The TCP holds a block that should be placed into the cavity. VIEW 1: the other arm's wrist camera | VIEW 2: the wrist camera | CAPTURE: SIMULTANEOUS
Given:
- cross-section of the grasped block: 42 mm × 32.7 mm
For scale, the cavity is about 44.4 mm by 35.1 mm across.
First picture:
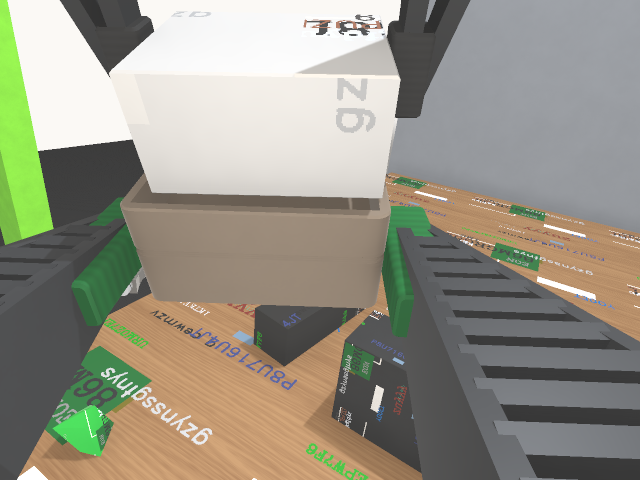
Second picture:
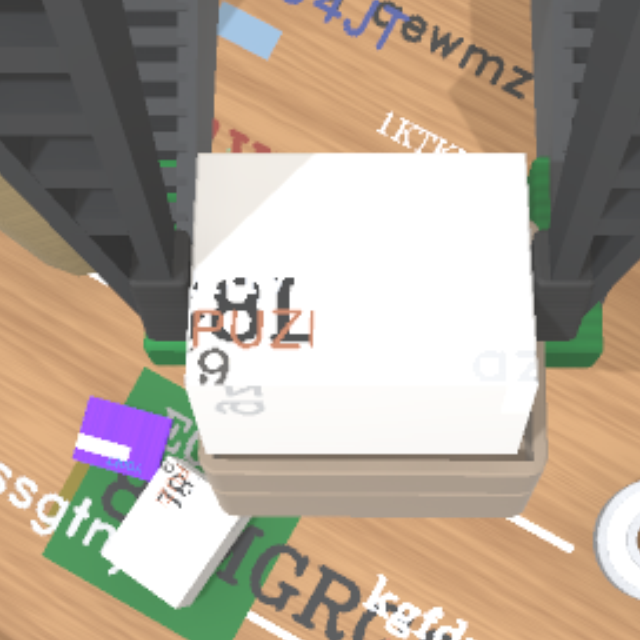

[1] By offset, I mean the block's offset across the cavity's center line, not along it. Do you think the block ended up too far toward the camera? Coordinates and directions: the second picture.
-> Yes
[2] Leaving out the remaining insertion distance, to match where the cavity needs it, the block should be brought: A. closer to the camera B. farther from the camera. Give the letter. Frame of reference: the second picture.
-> B
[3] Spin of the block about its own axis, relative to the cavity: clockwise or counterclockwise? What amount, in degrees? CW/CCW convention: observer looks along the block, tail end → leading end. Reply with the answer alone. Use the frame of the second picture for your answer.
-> Counterclockwise, 0.4°
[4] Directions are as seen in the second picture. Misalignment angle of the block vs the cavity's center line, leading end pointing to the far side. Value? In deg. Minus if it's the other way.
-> -5.3
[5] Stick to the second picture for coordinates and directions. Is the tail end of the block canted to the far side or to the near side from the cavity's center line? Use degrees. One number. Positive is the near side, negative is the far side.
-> -5.3
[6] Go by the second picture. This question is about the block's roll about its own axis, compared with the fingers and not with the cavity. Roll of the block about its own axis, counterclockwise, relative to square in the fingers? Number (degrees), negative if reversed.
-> 0.0
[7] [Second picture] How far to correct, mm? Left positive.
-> -2 mm
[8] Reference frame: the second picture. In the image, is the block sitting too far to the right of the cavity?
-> No
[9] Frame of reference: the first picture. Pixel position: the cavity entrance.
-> [268, 160]
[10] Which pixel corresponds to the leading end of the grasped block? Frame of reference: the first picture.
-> [276, 150]
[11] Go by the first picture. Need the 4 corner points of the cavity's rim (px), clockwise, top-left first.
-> [188, 125], [367, 130], [380, 210], [130, 202]
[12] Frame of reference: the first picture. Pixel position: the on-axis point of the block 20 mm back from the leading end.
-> [268, 50]
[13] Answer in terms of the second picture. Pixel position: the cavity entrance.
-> [373, 341]
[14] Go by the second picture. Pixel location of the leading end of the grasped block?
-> [361, 347]
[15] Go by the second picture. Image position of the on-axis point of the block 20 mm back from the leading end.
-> [361, 272]
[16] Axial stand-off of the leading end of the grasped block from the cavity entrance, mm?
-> 2 mm
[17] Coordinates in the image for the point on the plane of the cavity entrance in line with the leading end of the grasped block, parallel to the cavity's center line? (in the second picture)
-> [361, 352]
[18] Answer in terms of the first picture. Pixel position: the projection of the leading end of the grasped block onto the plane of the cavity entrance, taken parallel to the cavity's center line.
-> [276, 157]
